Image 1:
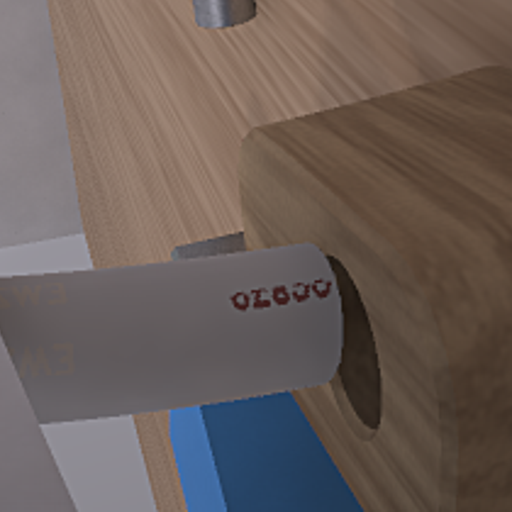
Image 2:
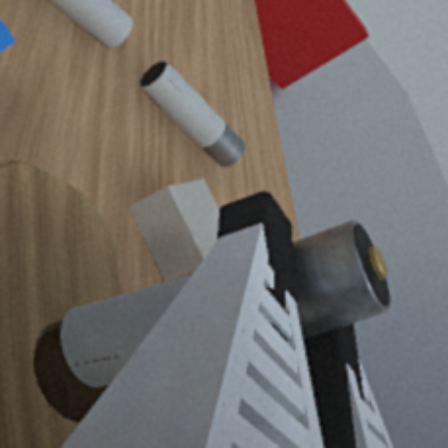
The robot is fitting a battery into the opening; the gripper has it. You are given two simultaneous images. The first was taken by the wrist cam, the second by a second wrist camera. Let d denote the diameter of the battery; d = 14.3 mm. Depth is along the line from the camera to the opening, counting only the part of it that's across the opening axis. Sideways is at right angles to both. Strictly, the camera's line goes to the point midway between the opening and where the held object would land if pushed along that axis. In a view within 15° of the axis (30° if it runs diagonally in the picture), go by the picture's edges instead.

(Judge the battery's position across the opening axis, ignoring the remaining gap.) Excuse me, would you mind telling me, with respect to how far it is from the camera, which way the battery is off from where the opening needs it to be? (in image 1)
Too far from the camera
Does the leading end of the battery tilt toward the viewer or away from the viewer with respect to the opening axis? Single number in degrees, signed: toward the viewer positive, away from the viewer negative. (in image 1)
-7.0
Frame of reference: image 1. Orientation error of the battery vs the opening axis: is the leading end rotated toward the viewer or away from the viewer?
away
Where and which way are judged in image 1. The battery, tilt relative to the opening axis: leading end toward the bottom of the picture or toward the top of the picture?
down
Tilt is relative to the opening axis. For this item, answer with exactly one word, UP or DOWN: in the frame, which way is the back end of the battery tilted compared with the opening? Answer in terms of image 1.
UP
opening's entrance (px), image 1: (346, 348)
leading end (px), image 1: (317, 313)
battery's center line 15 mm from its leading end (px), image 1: (168, 335)
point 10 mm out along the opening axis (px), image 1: (244, 375)
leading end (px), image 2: (87, 346)
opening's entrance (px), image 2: (77, 373)
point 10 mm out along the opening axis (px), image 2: (120, 359)
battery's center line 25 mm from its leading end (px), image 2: (217, 314)
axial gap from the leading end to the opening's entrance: 1.1 mm
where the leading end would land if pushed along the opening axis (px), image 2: (82, 348)
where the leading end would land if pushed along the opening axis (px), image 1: (327, 310)
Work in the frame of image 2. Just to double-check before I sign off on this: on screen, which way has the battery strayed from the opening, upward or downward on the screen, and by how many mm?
Upward, 3.7 mm
